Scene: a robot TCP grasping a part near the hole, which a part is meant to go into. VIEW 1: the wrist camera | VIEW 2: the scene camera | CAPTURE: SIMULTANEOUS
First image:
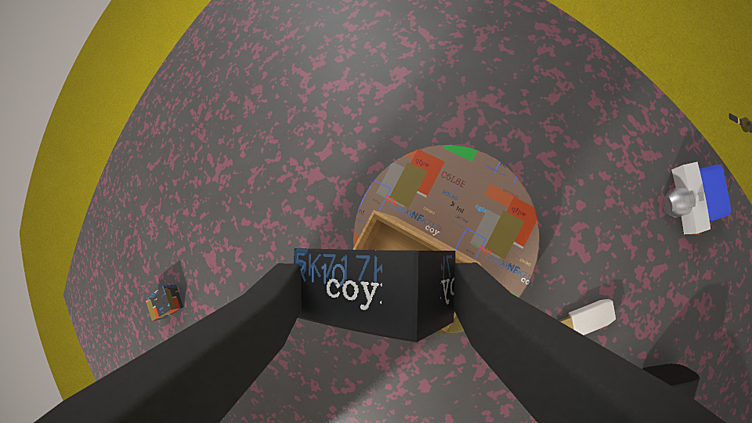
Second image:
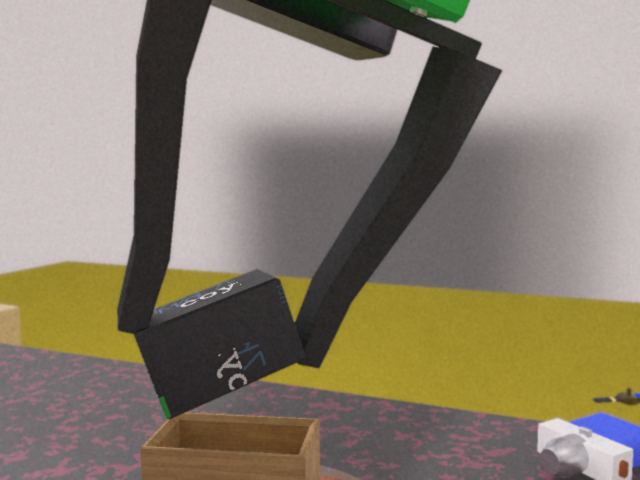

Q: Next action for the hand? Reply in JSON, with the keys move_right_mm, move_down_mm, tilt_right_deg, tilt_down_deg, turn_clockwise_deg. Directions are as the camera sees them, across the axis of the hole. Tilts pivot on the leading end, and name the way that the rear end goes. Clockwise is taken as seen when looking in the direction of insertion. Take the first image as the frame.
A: {"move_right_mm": 1.4, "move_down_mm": -2.9, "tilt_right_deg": 17, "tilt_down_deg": 2, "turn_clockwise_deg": 29}

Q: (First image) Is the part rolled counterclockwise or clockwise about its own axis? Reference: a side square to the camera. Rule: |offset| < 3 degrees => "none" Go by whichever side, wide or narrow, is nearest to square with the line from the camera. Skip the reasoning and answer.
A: Clockwise

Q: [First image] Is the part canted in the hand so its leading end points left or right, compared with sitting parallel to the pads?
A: Right

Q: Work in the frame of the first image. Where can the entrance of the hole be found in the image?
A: (409, 270)

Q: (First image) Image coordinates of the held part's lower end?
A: (395, 282)

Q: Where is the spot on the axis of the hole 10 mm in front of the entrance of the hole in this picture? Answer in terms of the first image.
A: (404, 272)

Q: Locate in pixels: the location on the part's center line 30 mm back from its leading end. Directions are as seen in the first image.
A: (346, 290)

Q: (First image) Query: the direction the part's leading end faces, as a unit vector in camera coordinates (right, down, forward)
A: [0.56, 0.10, 0.82]

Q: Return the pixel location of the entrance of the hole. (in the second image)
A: (234, 432)

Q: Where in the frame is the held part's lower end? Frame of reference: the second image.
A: (230, 378)

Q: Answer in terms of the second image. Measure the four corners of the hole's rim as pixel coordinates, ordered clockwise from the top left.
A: (179, 415), (309, 421), (297, 451), (152, 443)

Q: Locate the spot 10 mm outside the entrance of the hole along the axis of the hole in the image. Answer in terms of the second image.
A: (233, 405)

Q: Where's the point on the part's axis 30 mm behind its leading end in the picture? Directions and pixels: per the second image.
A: (202, 301)

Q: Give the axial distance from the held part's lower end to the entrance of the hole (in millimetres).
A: 21.1 mm

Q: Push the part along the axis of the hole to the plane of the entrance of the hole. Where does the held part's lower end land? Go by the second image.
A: (232, 435)

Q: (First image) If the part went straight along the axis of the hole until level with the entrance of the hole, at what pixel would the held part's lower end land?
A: (406, 277)

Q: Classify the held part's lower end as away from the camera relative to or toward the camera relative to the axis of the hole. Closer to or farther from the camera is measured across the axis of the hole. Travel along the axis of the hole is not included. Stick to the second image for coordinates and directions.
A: Toward

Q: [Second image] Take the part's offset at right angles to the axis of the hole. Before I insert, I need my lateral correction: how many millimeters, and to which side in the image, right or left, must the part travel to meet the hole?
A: 0.7 mm, right

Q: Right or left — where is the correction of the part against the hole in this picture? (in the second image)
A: Right

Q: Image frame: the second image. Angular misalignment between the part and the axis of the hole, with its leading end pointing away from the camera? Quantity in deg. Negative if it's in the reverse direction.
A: 2

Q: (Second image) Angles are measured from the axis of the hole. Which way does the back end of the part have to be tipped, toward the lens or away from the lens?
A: Away from the lens
